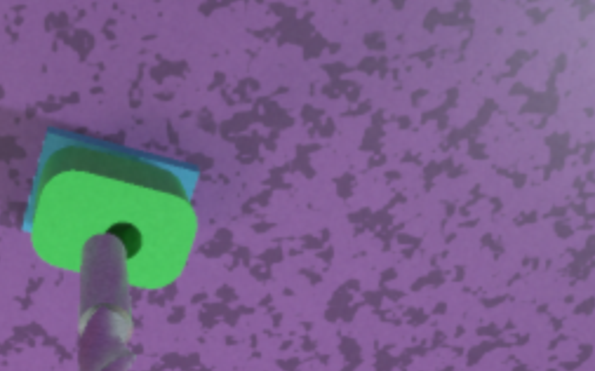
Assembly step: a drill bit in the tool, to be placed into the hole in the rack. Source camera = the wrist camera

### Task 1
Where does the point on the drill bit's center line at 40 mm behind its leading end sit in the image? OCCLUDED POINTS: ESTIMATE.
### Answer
[106, 345]

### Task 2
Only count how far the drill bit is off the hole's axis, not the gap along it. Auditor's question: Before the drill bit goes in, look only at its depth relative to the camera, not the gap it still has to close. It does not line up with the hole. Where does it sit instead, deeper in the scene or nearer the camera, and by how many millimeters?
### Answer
Nearer the camera, 8.4 mm

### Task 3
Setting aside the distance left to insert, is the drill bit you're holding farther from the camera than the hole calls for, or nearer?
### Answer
Nearer

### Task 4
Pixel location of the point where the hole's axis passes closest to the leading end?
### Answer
[130, 290]

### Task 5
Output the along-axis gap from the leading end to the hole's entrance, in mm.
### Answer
28.1 mm

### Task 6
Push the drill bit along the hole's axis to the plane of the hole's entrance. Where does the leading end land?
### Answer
[98, 208]

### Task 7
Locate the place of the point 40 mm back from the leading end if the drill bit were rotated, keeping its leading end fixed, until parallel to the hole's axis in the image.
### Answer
[113, 346]

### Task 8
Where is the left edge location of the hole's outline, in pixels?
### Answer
[102, 244]

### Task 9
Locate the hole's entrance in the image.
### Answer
[122, 241]

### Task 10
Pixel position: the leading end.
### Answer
[103, 252]

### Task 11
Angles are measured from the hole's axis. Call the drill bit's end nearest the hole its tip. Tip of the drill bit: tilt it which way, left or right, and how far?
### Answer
1.5° to the left

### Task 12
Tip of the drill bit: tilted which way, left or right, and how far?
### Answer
1.5° to the right

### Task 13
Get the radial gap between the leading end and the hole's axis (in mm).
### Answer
9.4 mm
